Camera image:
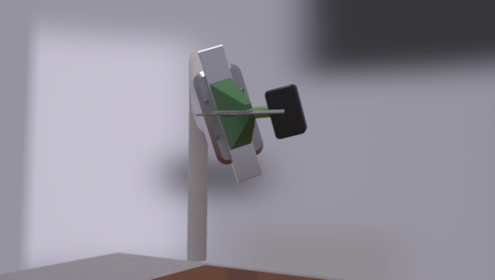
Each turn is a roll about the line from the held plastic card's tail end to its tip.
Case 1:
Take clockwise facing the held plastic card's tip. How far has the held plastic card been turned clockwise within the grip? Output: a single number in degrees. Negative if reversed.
15

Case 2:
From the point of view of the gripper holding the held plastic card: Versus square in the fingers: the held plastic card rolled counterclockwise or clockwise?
Counterclockwise
